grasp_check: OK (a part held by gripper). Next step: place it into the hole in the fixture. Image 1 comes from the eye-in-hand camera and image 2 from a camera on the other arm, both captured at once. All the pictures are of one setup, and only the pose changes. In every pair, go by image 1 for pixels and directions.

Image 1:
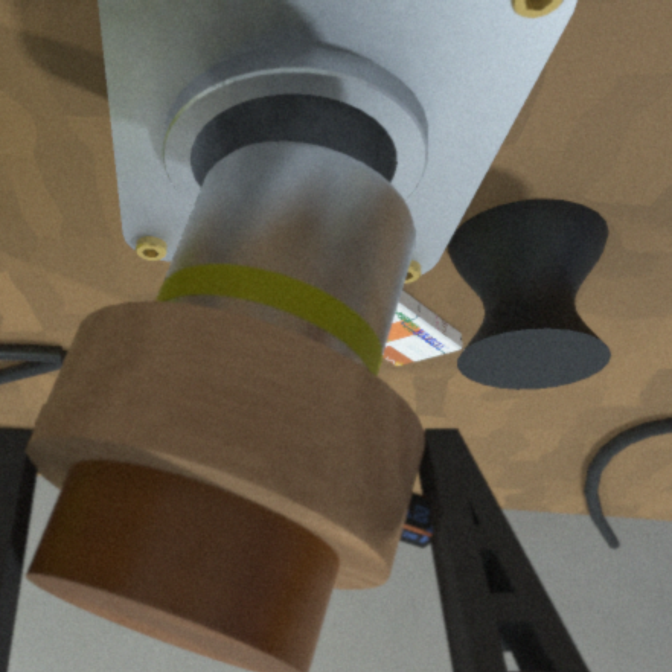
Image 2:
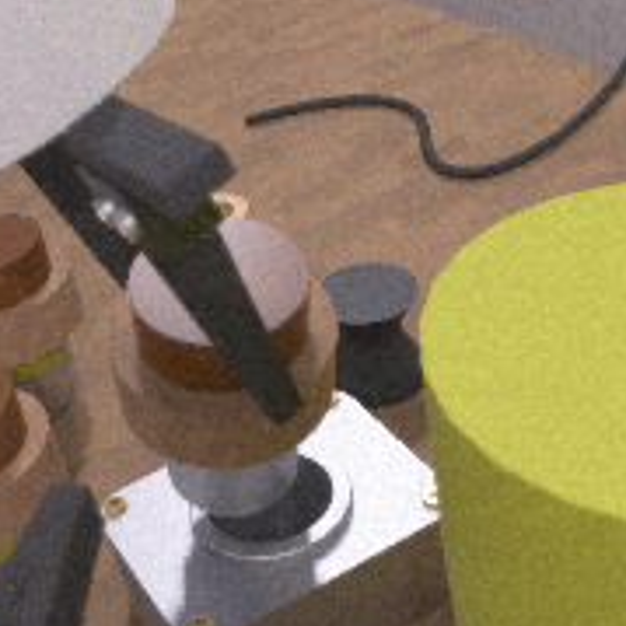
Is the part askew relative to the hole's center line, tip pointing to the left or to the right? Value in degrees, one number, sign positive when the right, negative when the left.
13

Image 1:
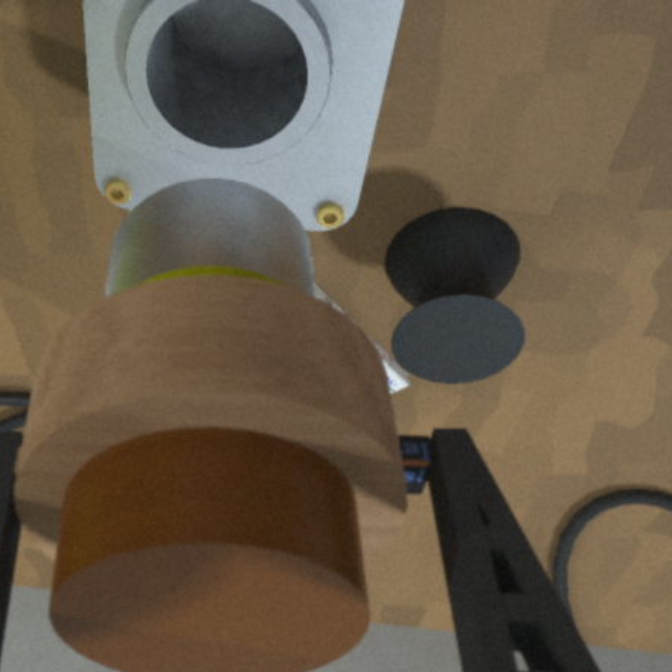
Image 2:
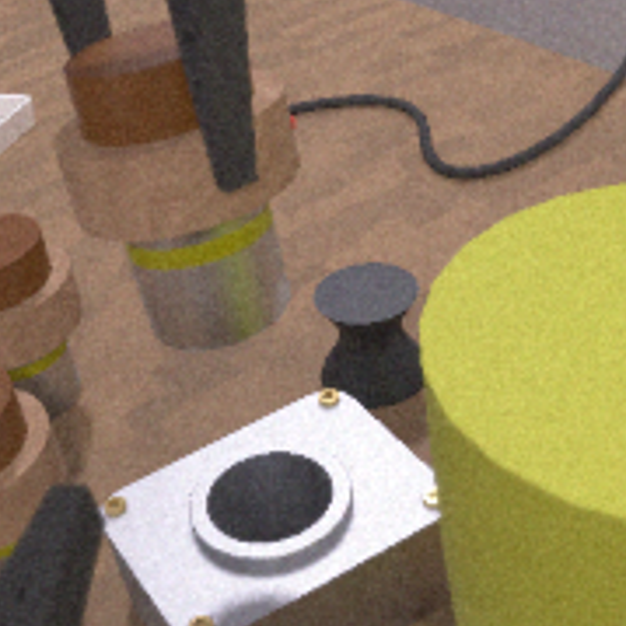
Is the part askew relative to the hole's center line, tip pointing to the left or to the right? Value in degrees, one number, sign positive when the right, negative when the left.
-7
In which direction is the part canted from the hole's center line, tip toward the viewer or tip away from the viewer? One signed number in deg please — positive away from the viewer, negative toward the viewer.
1

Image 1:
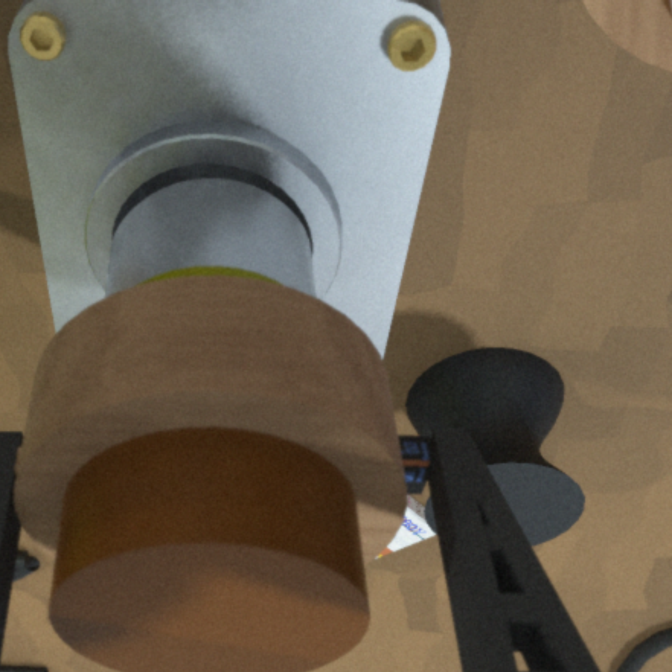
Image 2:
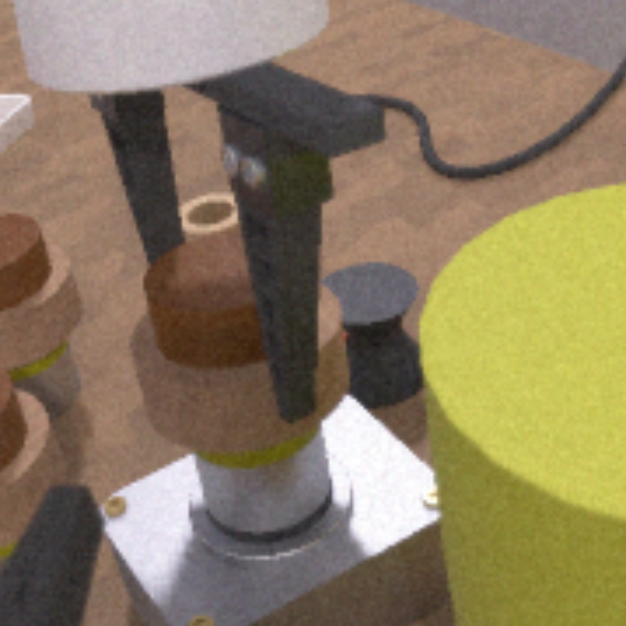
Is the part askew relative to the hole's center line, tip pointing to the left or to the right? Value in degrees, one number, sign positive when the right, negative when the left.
-5
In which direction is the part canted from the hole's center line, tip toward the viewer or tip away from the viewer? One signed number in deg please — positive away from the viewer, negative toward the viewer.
-2

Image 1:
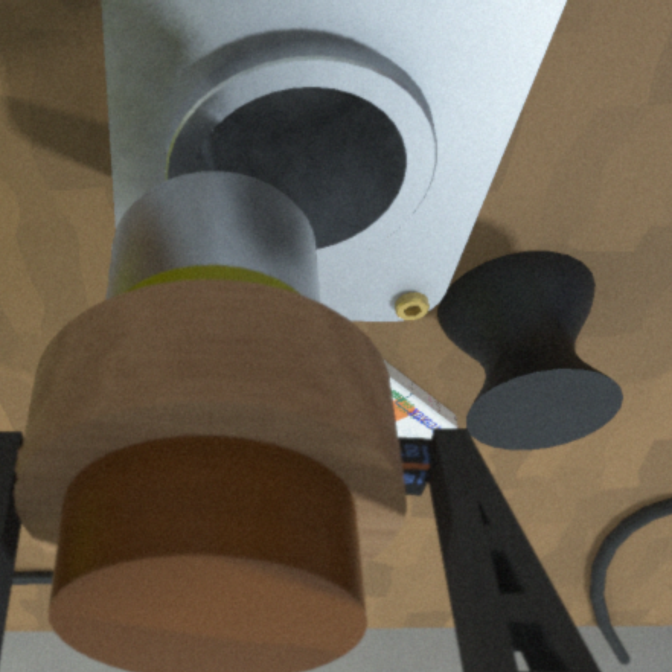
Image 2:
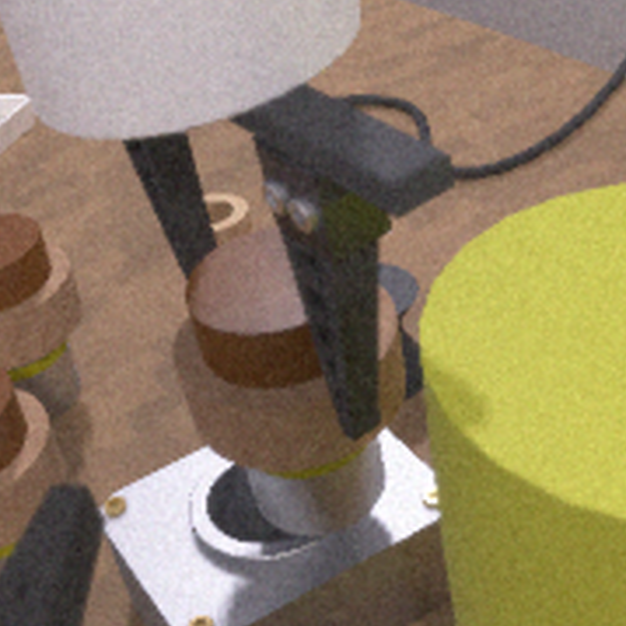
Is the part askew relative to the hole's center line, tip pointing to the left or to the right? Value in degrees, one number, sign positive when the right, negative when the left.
1
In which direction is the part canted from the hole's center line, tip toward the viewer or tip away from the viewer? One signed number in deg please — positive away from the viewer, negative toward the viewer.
3

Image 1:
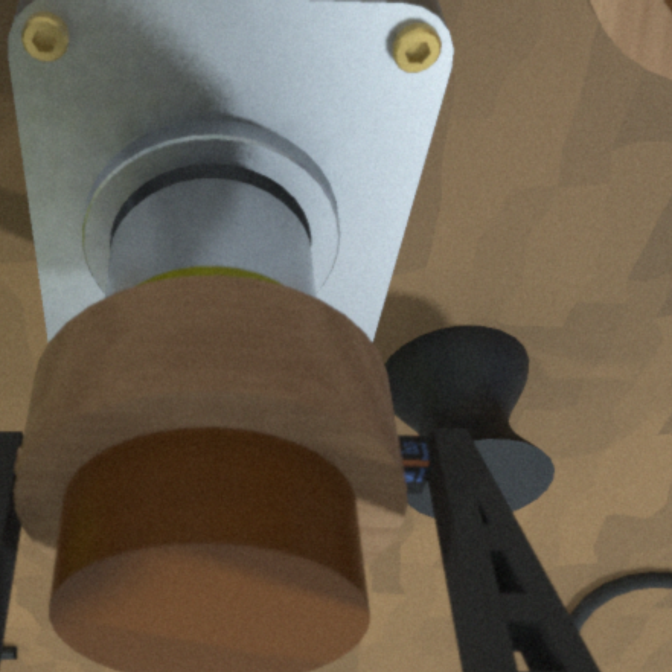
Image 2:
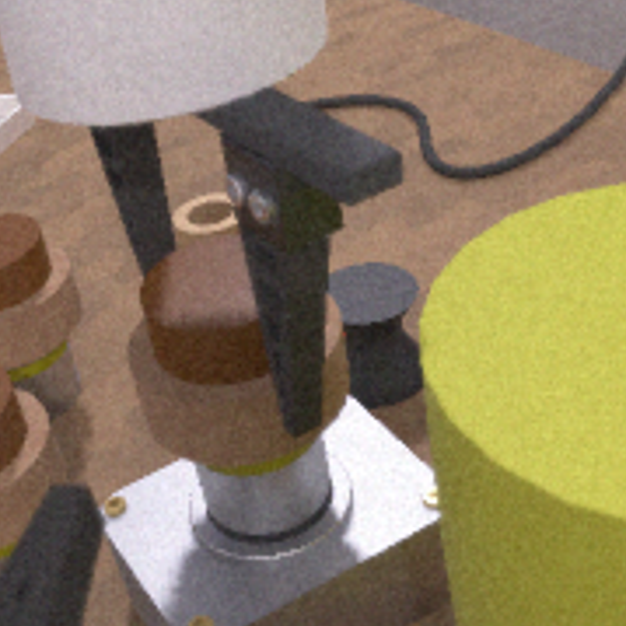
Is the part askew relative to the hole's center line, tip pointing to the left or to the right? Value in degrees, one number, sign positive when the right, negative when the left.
0
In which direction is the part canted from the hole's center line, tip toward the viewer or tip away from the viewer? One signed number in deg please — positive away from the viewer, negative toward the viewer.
0
